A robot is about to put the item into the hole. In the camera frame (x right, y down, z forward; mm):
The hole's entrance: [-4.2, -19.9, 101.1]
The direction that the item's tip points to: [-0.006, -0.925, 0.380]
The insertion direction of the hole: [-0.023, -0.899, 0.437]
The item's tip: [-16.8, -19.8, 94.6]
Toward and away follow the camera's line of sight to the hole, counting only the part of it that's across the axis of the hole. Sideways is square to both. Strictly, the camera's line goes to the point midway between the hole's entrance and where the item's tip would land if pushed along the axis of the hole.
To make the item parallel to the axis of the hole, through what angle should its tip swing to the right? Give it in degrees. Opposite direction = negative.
-0.6
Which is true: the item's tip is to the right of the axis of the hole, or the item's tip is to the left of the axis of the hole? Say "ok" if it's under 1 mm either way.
left
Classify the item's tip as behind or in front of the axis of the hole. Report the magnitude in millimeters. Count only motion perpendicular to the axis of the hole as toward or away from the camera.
4.4 mm in front
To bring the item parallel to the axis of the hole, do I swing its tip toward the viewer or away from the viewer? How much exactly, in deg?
3.7° away
